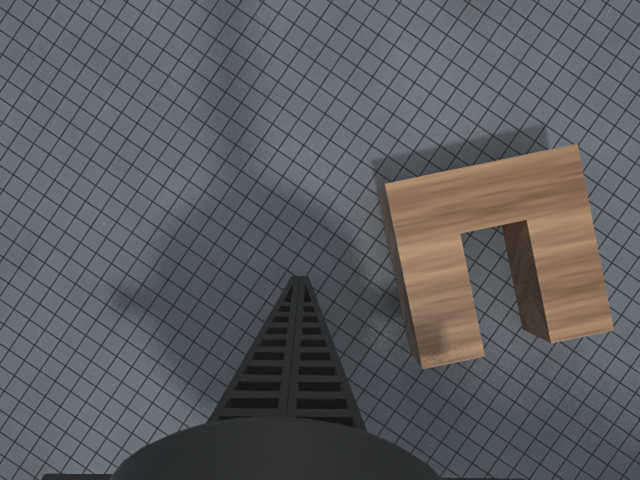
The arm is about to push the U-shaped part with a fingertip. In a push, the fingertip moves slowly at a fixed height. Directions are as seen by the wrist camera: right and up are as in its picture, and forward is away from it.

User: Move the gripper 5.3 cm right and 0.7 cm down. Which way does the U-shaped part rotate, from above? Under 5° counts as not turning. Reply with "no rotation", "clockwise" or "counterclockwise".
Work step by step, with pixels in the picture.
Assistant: The push goes from (300, 286) to (425, 303).
In the picture, it goes mostly right.
The center of mass is at (485, 246).
The push's line passes below the center of mass.
Pushing right, below the center of mass, turns it counterclockwise.
Answer: counterclockwise

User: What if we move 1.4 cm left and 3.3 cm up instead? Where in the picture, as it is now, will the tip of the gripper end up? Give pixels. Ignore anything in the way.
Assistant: (267, 209)
